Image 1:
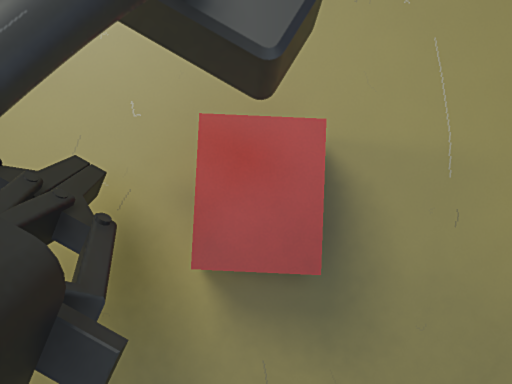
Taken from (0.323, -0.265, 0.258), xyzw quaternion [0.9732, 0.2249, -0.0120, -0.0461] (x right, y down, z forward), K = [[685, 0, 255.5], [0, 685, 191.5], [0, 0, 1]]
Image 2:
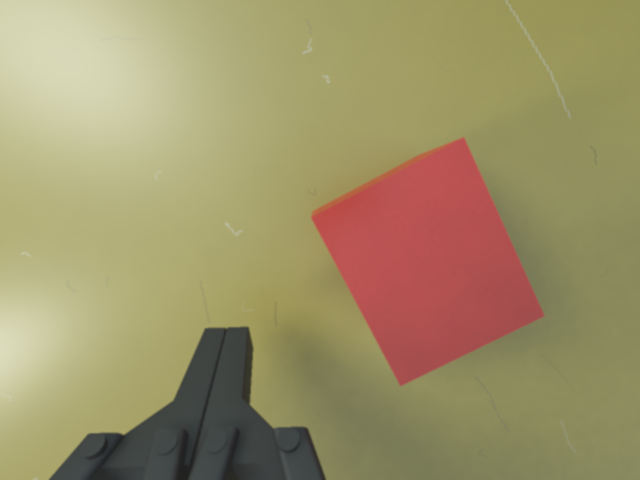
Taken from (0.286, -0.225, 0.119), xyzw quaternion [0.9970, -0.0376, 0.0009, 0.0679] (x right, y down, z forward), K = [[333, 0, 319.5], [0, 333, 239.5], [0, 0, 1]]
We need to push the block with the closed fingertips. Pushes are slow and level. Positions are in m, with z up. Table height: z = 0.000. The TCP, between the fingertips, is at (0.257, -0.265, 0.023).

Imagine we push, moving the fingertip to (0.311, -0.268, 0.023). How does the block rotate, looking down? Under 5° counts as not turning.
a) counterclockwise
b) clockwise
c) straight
a

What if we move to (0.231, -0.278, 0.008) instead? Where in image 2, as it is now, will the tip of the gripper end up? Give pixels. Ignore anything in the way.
(170, 359)

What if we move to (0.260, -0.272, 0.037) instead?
(229, 384)

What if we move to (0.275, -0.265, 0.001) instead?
(293, 308)
